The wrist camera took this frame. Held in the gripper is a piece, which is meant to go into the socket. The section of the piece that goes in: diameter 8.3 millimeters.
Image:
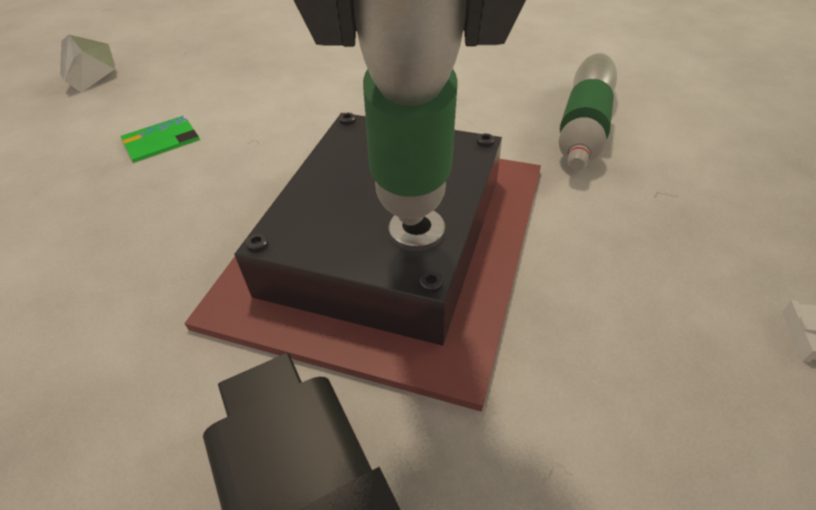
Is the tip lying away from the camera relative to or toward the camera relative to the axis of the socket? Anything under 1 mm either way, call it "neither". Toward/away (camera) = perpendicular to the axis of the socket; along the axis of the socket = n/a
toward
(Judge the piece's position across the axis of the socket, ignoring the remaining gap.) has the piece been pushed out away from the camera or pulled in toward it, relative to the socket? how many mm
pulled in toward the camera, 3 mm
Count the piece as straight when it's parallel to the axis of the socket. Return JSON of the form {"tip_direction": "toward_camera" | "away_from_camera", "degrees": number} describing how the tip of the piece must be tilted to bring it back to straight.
{"tip_direction": "toward_camera", "degrees": 16}
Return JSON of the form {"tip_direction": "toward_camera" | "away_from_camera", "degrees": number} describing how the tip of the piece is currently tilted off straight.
{"tip_direction": "away_from_camera", "degrees": 16}
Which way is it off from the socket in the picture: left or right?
Left
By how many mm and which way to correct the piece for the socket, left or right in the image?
2 mm right
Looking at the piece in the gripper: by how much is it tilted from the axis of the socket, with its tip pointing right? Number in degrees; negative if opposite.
-1
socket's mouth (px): (416, 224)
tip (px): (410, 216)
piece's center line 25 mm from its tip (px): (410, 166)
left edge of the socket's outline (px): (402, 225)
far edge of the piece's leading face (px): (410, 208)
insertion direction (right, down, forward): [0.03, 0.68, 0.73]
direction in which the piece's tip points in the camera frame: [0.00, 0.46, 0.89]
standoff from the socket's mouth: 6 mm
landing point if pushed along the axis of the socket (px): (411, 230)
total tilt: 16°
